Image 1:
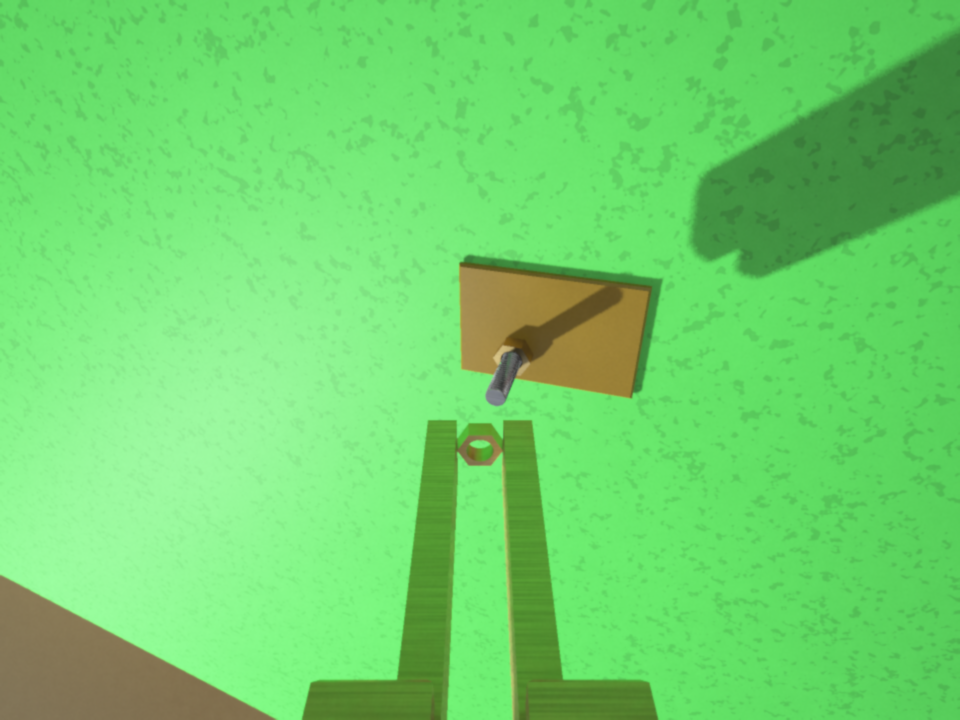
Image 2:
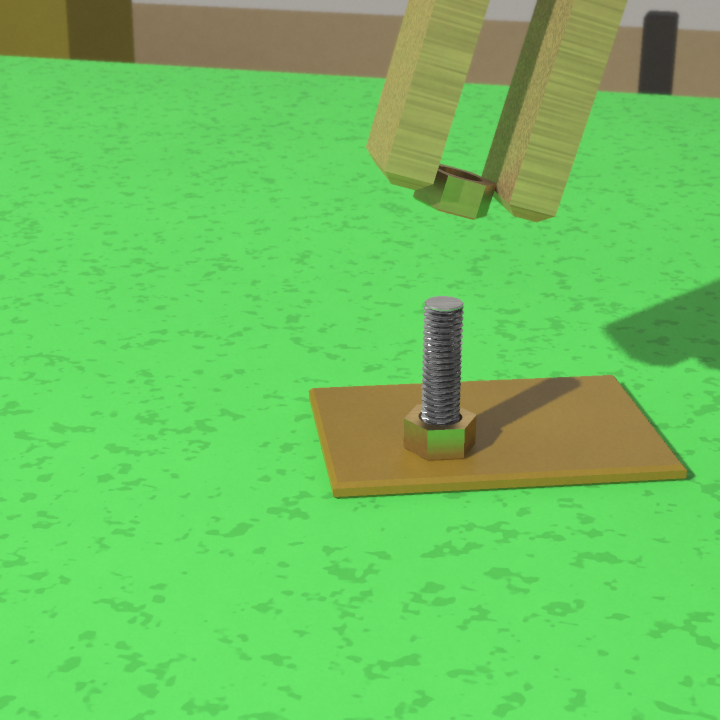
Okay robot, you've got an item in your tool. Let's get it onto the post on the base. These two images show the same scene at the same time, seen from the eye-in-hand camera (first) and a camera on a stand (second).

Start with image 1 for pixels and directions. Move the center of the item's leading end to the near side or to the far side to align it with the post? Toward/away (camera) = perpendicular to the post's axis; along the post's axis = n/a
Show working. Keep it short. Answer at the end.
Image 1: leading end at (479, 437), post at (495, 398)
Image 2: leading end at (449, 208), post at (443, 302)
Let g be the gap along the axis, d the offset away from image 1's camera, and s the offset to the right in image 1
s ≈ 0.5 mm
In image 1 it looks 10.5 mm out along the axis: 0.65 g + 0.76 d = 10.5
In image 2 it looks 13.3 mm out along the axis: 0.94 g - 0.33 d - 0.04 s = 13.3
Solving: g = 14.6 mm, d = 1.3 mm
So: near side
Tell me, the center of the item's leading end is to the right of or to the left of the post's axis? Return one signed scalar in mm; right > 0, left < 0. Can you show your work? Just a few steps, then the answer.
Leading end at (479, 437), post at (495, 398)
Gap along the axis ≈ 14.6 mm
Pushed straight on, it lands at (495, 402)
Its miss has a component of 1.9 px right
Scale that way ≈ 3.74 px/mm
Offset = 1.9 / 3.74 = 0.5 mm
So: +0.5
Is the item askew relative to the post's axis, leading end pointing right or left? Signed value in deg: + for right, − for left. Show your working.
Leading end at (479, 437)
10 mm back along its center line: (479, 464)
If it were straight, that would be at (467, 464)
The difference has a component of 10.7 px right
At about 4.24 px/mm, that's 10.7 / 4.24 = 2.5 mm
Its back end leans asin(2.5 / 10) = 14° that way, so its leading end points left
So: -14
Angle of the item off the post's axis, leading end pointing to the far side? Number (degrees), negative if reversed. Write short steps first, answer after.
Leading end at (479, 437)
10 mm back along its center line: (479, 464)
If it were straight, that would be at (467, 464)
The difference has a component of 3.9 px to the near side
At about 2.93 px/mm, that's 3.9 / 2.93 = 1.3 mm
Its back end leans asin(1.3 / 10) = 7° that way, so its leading end points to the far side
So: +7
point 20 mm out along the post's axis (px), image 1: (473, 447)
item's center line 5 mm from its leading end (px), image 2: (459, 174)
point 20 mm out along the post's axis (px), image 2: (448, 168)
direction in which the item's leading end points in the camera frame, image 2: [-0.28, 0.92, 0.27]
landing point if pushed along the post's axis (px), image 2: (446, 305)
